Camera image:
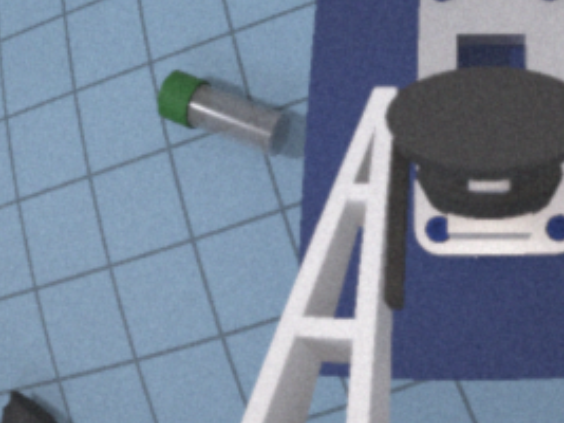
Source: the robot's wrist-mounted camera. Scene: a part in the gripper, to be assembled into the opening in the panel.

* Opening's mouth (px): (491, 66)
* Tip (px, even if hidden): (490, 203)
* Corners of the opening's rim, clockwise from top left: (456, 34), (526, 33), (528, 100), (455, 101)
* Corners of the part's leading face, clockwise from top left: (454, 168), (525, 167), (527, 238), (454, 238)
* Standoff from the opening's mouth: 0.33 cm
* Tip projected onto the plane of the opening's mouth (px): (490, 205)
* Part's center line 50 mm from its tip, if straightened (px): (489, 156)
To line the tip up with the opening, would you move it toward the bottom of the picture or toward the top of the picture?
Up
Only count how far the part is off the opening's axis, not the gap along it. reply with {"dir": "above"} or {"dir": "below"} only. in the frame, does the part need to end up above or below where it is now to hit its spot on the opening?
{"dir": "above"}
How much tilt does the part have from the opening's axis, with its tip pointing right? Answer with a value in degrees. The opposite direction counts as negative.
0
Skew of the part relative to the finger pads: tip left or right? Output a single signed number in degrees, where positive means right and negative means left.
0
